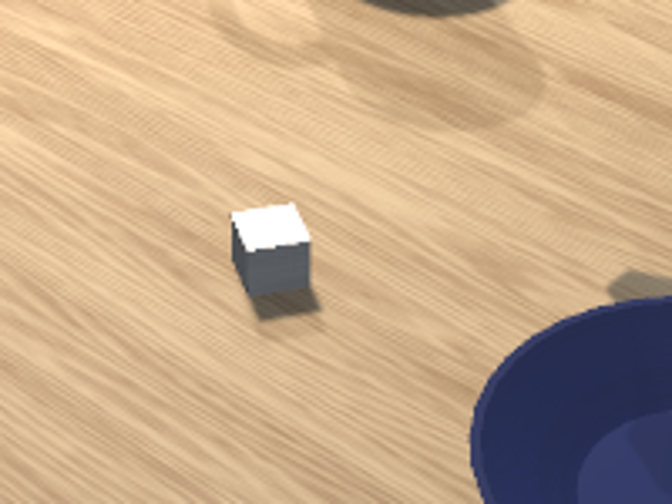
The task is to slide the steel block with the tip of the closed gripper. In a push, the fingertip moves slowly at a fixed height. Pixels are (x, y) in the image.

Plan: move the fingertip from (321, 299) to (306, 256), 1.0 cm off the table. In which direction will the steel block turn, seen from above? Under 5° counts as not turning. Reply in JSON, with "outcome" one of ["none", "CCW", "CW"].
{"outcome": "CCW"}
